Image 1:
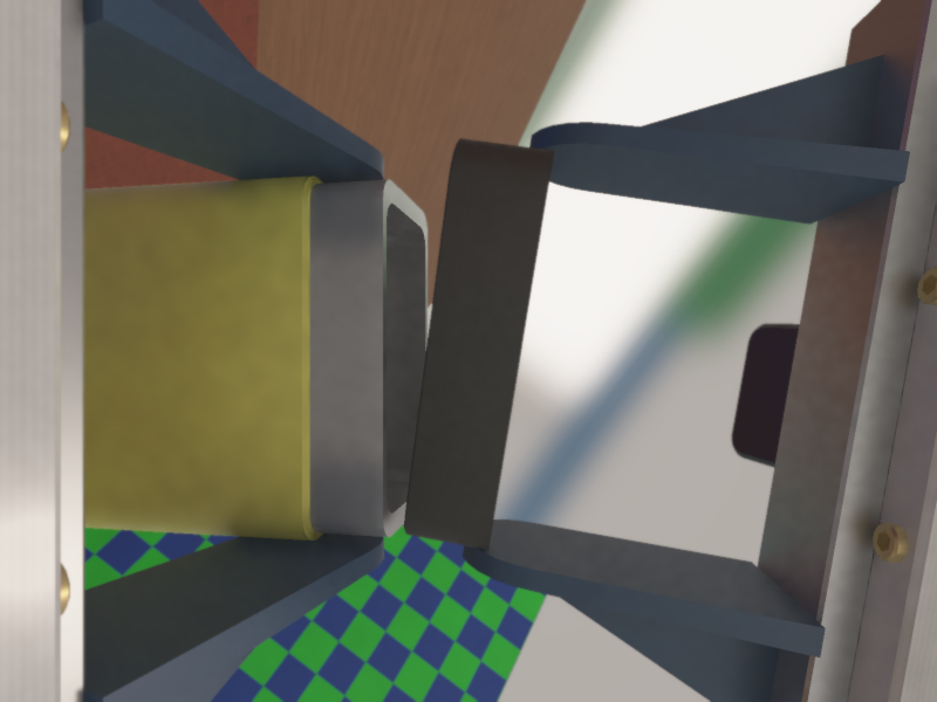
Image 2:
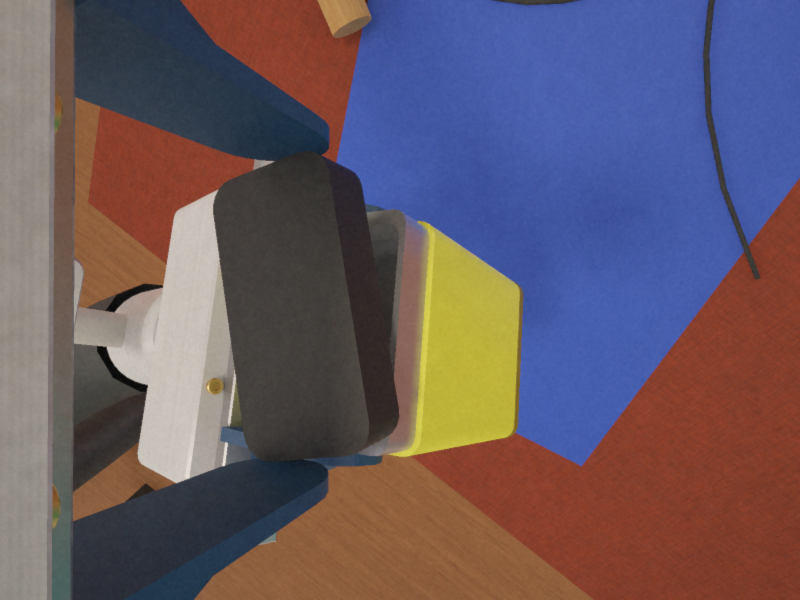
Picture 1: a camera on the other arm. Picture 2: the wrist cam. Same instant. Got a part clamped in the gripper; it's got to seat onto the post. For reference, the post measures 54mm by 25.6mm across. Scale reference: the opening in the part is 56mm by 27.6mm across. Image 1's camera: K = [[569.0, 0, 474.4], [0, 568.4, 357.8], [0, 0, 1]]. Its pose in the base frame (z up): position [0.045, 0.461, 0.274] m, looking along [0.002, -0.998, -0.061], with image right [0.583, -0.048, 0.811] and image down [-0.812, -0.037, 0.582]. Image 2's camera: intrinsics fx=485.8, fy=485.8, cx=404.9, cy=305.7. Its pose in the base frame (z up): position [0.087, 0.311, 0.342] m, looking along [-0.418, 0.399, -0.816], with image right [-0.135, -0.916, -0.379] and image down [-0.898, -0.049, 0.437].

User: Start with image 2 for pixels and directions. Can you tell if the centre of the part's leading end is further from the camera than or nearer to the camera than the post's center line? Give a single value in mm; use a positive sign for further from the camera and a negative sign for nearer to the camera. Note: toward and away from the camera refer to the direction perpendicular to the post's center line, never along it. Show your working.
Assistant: Image 2: leading end at (321,308), post at (349,327)
Image 1: leading end at (443,338), post at (408,358)
Let g be the gap along the axis, d the offset away from image 2's camera, and s the offset downward in image 2
s ≈ -2.6 mm
In image 2 it looks 6.7 mm out along the axis: 0.61 g + 0.8 d + 0.02 s = 6.7
In image 1 it looks 5.5 mm out along the axis: 0.96 g - 0.28 d - 0.05 s = 5.5
Solving: g = 6.6 mm, d = 3.4 mm
Answer: 3.4

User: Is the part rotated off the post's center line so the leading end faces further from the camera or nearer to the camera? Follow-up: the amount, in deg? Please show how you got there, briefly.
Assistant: Leading end at (321,308)
10 mm back along its center line: (293,308)
If it were straight, that would be at (290,300)
The difference has a component of 4.4 px nearer to the camera
At about 3.65 px/mm, that's 4.4 / 3.65 = 1.2 mm
Its rear end leans asin(1.2 / 10) = 7° that way, so its leading end points further from the camera
Answer: further, 7°

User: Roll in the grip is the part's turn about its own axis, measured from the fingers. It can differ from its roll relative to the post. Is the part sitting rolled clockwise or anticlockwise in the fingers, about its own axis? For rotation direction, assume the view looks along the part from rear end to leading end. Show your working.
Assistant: Across its leading end, its midline runs from (302,181) to (342,442)
Square in the fingers, that would run from (322,176) to (321,441)
So it's rolled about 11° anticlockwise
Answer: anticlockwise

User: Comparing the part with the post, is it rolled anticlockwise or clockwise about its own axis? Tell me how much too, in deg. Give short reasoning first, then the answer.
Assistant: Across its leading end, its midline runs from (302,181) to (342,442)
Matched to the post, that would run from (322,176) to (321,441)
So it's rolled about 11° anticlockwise
Answer: anticlockwise, 11°

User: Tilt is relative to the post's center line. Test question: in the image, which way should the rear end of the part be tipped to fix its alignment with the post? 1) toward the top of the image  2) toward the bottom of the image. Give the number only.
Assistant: 1
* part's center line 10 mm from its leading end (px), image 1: (504,348)
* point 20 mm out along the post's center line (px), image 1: (527,358)
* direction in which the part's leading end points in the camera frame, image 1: [-0.98, -0.16, 0.08]
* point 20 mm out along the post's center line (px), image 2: (287,313)
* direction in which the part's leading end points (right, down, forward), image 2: [0.42, 0.01, 0.91]
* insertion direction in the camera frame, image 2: [0.50, 0.17, 0.85]
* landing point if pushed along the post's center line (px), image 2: (340,313)
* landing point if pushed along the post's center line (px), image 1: (403,338)
